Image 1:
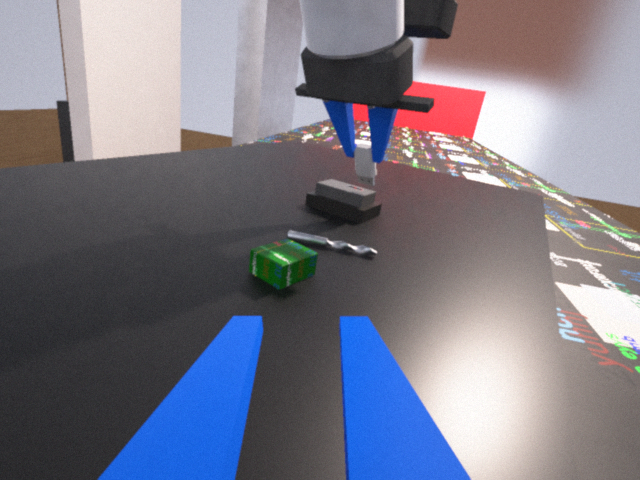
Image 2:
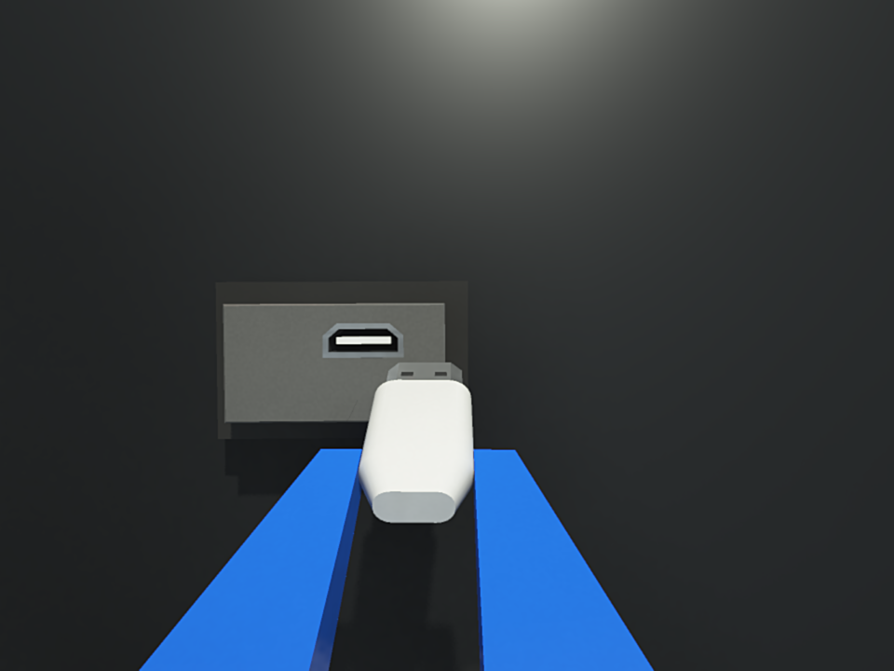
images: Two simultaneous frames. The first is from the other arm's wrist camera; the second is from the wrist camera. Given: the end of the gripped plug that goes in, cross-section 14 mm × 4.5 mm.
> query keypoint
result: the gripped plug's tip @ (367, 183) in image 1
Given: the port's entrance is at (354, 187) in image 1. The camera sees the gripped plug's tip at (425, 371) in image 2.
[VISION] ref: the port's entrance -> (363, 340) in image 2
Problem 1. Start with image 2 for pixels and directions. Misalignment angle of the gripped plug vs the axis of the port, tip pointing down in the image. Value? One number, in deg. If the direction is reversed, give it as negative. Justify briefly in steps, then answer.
Tip at (425, 371)
30 mm back along its center line: (415, 482)
If it were straight, that would be at (419, 390)
The difference has a component of 96.9 px down in the image
At about 7.02 px/mm, that's 96.9 / 7.02 = 13.8 mm
Its tail end leans asin(13.8 / 30) = 27° that way, so its tip points up in the image
Answer: -27
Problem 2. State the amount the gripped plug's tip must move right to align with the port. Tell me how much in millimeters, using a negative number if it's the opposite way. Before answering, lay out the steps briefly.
Tip at (425, 371), port at (363, 340)
Gap along the axis ≈ 8.2 mm
Pushed straight in, it lands at (426, 368)
Its miss has a component of 63.2 px right
Scale that way ≈ 4.87 px/mm
Offset = 63.2 / 4.87 = 13.0 mm
Answer: -13.0
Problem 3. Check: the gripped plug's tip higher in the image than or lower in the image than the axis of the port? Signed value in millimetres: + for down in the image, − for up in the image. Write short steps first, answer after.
Tip at (425, 371), port at (363, 340)
Gap along the axis ≈ 8.2 mm
Pushed straight in, it lands at (426, 368)
Its miss has a component of 28.1 px down in the image
Scale that way ≈ 4.86 px/mm
Offset = 28.1 / 4.86 = 5.8 mm
Answer: 5.8
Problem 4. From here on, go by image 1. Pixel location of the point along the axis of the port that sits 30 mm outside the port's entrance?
(361, 152)
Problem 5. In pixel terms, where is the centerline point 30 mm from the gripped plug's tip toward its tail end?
(364, 151)
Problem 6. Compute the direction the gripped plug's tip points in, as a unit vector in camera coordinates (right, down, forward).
[0.15, 0.71, 0.69]
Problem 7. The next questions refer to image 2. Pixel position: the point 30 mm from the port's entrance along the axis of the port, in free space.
(336, 346)
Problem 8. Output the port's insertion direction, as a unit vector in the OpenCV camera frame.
[-0.01, -0.02, 1.00]
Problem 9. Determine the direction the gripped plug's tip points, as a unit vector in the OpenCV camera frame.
[0.01, -0.48, 0.88]
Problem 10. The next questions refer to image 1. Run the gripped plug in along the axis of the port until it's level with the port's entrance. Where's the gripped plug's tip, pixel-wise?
(365, 192)
